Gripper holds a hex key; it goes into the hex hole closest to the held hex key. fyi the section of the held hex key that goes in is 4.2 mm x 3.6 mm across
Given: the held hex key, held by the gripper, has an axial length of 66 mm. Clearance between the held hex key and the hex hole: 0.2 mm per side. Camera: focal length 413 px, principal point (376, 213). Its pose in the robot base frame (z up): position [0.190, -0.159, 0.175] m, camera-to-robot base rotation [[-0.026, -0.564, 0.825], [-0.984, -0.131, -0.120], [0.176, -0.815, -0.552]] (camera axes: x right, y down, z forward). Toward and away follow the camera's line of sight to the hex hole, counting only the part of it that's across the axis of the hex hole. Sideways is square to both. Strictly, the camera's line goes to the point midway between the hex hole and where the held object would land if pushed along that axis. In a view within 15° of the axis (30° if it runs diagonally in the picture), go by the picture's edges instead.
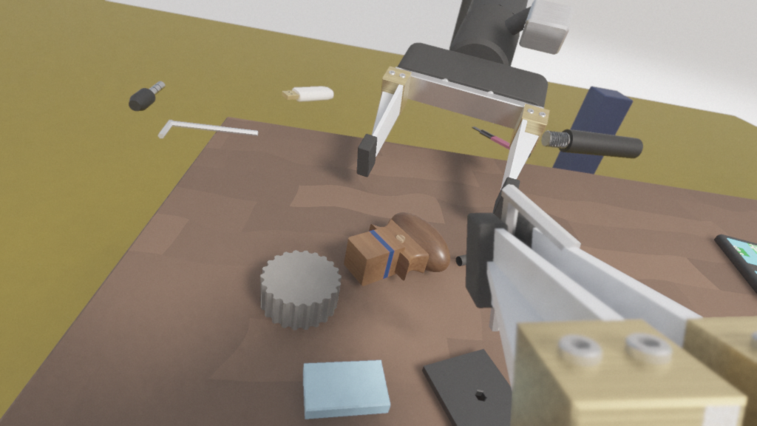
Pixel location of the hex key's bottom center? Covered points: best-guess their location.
(494, 327)

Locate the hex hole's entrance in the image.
(480, 395)

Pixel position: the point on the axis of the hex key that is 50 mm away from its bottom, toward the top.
(507, 232)

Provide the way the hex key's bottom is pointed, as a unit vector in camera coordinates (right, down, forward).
[0.12, 0.73, 0.67]

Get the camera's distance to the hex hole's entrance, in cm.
18.3 cm

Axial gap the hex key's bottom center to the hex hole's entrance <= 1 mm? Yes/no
no

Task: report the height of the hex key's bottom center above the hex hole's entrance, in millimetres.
30.3 mm

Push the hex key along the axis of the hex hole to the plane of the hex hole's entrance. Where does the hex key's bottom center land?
(470, 376)

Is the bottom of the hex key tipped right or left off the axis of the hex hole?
right

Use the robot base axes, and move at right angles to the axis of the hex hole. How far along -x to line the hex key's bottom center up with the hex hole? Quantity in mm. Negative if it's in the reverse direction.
8.3

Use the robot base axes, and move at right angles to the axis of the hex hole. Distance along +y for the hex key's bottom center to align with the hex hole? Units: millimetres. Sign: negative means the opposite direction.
-2.6

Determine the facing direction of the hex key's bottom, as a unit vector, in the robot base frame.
[0.14, -0.29, -0.95]

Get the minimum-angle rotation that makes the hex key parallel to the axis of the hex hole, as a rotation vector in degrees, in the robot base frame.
[17, 8, 0]

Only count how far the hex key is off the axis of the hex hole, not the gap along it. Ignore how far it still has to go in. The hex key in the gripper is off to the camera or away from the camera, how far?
Away from the camera, 5.3 mm.

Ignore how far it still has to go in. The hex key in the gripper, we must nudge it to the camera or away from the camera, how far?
To the camera, 5.3 mm.

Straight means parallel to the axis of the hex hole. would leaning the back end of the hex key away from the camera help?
yes

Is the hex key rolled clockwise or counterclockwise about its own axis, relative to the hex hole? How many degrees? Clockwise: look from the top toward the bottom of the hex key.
Unclear from this view: somewhere between 17° clockwise and 11° counterclockwise. A closer look or another angle would help.
